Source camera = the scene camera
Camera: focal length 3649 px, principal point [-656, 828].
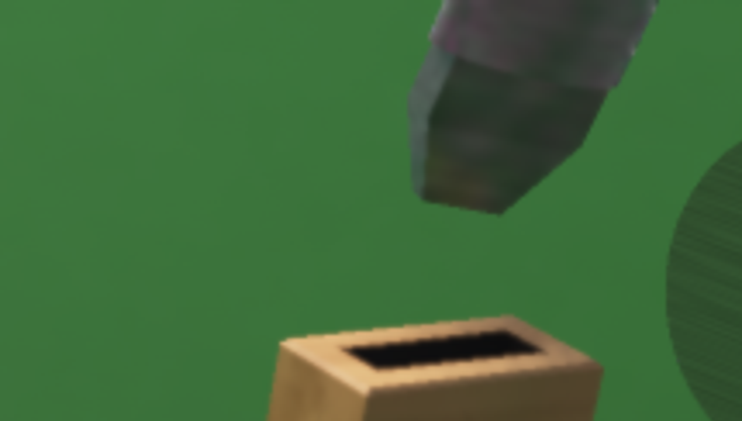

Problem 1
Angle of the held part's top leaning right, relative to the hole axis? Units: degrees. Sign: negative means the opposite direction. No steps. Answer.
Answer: 14

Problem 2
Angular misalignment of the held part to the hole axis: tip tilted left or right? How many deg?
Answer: 14 degrees left

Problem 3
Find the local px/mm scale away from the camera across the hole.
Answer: 4.7

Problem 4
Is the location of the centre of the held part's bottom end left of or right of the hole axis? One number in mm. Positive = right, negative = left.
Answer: -1

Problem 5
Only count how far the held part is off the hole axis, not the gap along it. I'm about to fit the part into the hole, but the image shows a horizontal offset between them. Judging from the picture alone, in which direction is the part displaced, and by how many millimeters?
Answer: Left, 1 mm.

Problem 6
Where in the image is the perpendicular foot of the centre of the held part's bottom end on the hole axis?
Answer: [469, 210]

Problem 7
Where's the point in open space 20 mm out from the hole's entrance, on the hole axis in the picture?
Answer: [497, 70]

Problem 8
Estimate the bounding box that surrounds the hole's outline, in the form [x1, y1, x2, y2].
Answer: [336, 329, 548, 372]

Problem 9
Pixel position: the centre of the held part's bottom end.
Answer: [456, 203]

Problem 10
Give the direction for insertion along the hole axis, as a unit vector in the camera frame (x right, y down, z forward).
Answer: [-0.04, 0.88, 0.47]

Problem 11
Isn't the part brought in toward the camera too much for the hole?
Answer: No

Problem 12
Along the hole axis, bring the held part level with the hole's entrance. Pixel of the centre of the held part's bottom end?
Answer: [429, 342]

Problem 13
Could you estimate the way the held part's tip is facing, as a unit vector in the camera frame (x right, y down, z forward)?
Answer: [-0.27, 0.81, 0.52]

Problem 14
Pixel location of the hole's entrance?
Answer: [442, 350]

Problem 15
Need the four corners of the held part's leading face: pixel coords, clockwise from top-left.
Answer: [412, 191], [489, 205], [500, 215], [422, 201]

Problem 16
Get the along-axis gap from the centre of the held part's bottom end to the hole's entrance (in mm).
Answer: 10

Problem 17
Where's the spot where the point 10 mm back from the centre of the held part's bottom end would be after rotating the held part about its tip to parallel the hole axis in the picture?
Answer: [483, 61]
